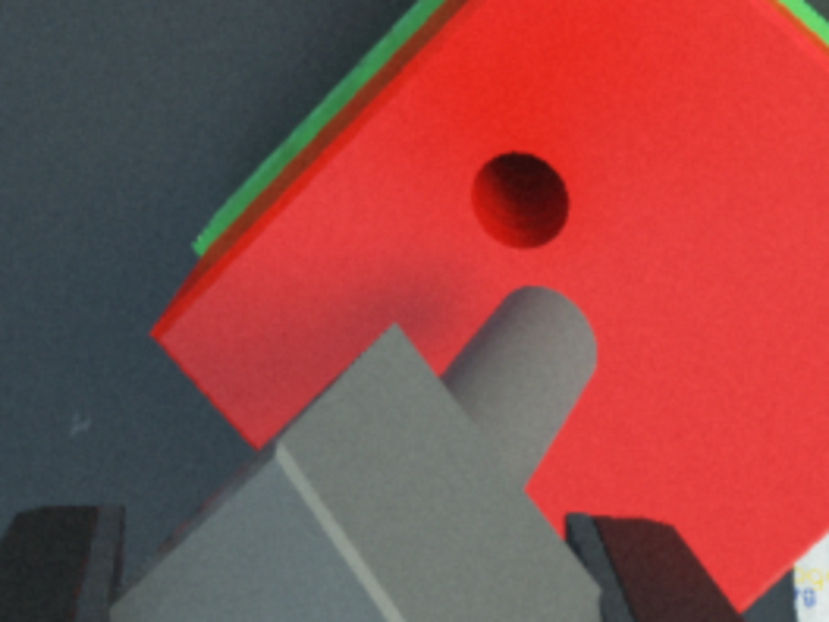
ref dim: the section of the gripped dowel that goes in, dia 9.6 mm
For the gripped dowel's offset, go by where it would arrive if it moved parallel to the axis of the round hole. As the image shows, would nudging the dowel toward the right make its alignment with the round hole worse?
Yes
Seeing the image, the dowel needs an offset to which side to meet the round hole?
The left
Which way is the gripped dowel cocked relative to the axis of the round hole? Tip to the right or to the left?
right
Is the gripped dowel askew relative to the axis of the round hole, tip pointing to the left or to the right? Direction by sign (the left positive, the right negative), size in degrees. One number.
-18
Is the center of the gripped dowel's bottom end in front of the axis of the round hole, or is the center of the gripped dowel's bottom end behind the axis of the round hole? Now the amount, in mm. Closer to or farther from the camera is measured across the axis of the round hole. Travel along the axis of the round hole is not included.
6 mm behind
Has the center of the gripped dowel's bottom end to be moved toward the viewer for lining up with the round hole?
yes
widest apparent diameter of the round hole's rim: 103 px
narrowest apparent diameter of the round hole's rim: 93 px
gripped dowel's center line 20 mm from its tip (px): [465, 451]
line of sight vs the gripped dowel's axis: 32 degrees
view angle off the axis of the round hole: 21 degrees
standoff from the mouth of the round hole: 15 mm
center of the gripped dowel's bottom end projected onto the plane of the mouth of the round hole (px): [549, 262]
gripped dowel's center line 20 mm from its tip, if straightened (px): [546, 468]
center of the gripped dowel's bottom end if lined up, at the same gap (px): [514, 263]
